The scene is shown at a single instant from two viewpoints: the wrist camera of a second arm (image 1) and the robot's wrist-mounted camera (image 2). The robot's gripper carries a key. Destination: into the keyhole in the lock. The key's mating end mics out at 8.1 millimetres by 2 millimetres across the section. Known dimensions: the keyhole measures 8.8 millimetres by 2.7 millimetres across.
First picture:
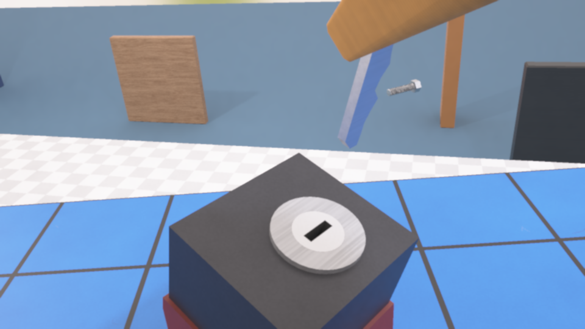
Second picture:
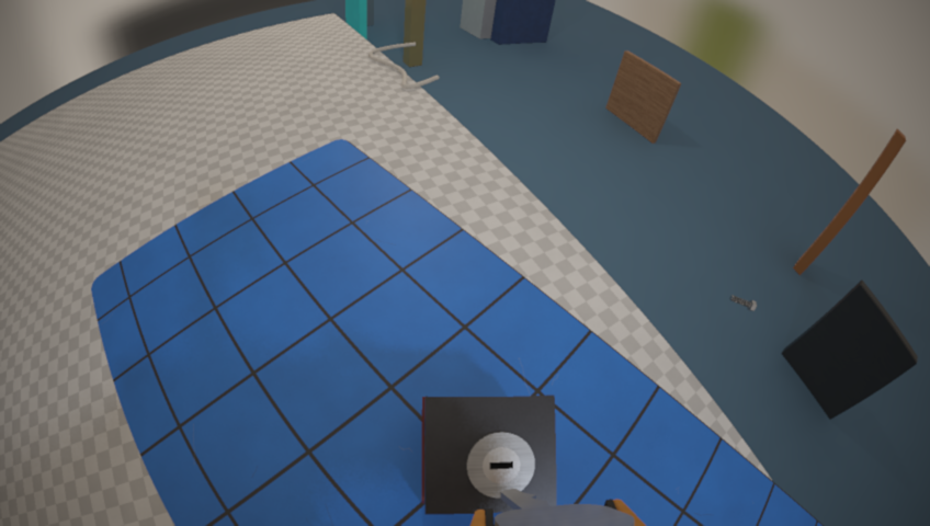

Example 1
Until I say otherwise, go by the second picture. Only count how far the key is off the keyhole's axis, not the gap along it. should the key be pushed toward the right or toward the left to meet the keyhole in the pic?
toward the right
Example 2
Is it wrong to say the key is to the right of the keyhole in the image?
Yes
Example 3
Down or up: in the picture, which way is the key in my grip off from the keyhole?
down
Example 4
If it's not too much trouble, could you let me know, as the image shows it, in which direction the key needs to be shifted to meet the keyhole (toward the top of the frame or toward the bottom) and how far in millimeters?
Toward the top of the frame, 3.8 mm
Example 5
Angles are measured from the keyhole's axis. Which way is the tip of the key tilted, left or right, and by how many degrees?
Left, 2 degrees
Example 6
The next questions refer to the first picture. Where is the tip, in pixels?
(349, 144)
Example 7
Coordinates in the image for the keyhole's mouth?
(318, 230)
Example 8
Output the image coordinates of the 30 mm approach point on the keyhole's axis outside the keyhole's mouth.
(343, 141)
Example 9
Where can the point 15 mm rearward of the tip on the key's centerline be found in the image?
(368, 83)
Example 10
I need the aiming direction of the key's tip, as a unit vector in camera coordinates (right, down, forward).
[-0.17, 0.76, 0.62]
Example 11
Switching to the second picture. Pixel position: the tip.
(511, 492)
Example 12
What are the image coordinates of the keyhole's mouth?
(501, 465)
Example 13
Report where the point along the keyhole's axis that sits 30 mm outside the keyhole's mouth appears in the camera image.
(521, 477)
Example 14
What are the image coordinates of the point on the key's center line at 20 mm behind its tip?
(532, 506)
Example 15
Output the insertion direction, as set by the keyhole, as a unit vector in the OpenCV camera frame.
[-0.11, 0.37, 0.92]
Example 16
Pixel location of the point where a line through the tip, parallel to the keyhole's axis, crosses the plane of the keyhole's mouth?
(491, 475)
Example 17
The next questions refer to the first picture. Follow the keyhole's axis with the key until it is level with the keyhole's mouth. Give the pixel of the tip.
(320, 246)
